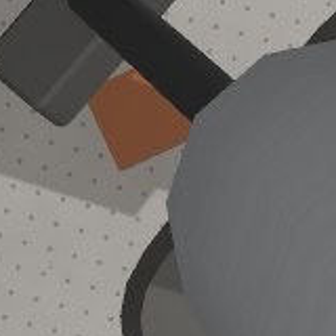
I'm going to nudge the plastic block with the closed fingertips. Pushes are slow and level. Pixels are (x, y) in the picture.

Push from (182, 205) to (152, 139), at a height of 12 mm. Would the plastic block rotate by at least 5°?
No.
